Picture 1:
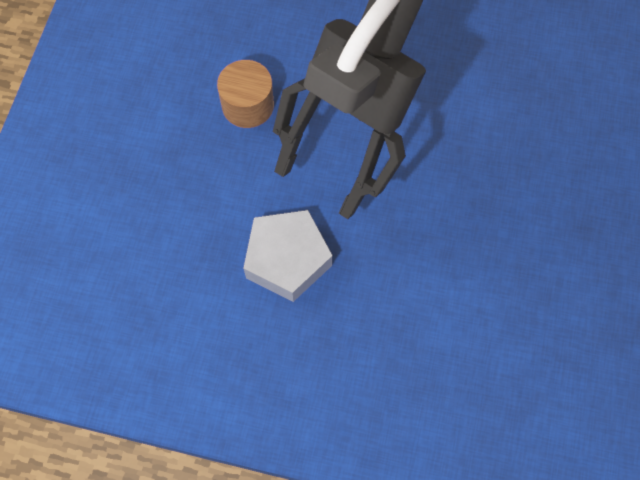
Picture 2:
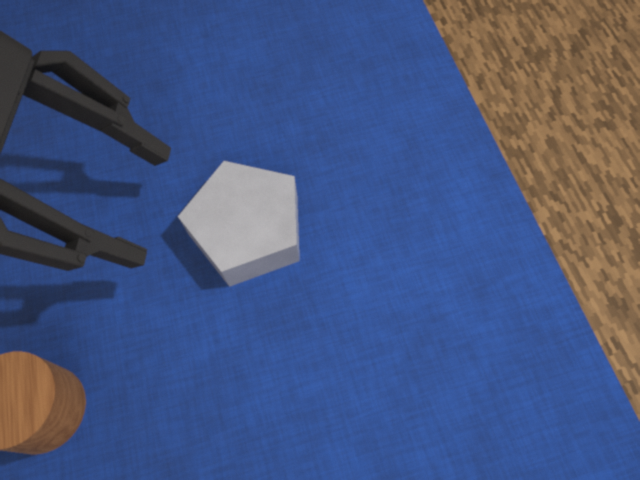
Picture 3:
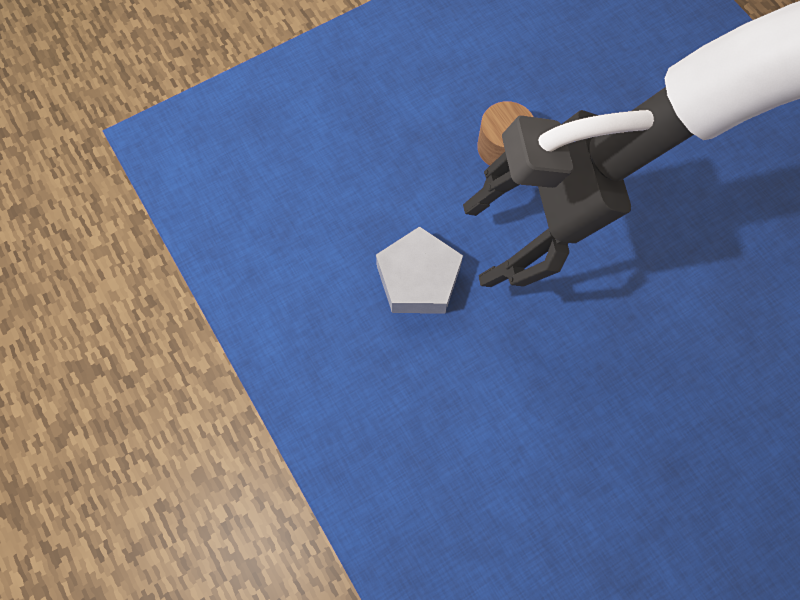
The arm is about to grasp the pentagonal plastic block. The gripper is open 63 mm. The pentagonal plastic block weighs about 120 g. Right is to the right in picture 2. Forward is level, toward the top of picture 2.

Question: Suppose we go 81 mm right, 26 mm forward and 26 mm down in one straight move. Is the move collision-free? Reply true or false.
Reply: false
